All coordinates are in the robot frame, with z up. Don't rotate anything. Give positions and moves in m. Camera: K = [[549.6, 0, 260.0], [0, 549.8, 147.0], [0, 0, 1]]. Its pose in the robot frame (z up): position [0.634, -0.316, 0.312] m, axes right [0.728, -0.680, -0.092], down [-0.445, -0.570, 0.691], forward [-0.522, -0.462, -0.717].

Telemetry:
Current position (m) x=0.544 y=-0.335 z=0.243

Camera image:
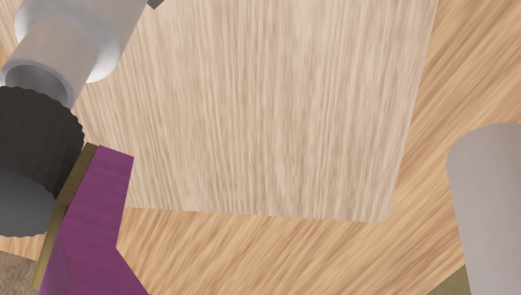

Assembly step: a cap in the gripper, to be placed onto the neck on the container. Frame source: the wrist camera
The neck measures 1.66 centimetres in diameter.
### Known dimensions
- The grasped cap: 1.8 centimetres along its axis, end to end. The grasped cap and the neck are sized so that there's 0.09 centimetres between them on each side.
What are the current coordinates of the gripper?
x=0.544 y=-0.335 z=0.243
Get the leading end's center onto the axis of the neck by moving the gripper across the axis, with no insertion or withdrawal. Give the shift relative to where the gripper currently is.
x=-0.004 y=0.001 z=0.000
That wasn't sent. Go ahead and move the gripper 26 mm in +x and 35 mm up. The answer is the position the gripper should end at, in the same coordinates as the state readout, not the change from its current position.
x=0.570 y=-0.335 z=0.278
